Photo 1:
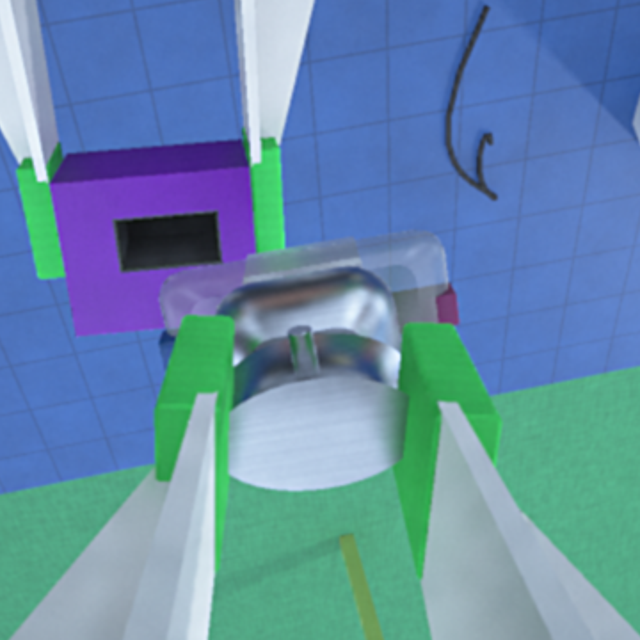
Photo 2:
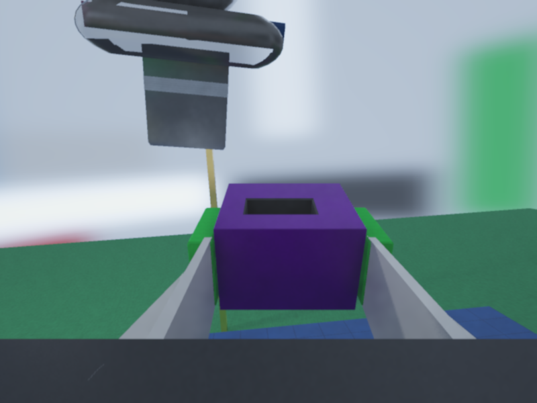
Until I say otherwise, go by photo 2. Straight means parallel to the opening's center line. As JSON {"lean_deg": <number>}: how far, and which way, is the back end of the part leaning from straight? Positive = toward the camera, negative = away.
{"lean_deg": 3}
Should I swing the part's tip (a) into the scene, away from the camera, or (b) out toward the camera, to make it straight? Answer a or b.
b
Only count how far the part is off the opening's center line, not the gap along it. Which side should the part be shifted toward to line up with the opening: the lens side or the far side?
the lens side
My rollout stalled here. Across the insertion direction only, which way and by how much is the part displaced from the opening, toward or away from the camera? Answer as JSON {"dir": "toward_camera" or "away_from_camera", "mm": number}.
{"dir": "away_from_camera", "mm": 5.3}
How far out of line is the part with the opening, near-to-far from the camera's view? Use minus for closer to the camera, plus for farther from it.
+5.3 mm
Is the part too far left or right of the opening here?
left
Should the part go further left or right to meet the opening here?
right
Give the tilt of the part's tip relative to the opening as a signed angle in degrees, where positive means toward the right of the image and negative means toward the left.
-6°
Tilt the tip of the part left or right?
Right
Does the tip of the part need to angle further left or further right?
Further right
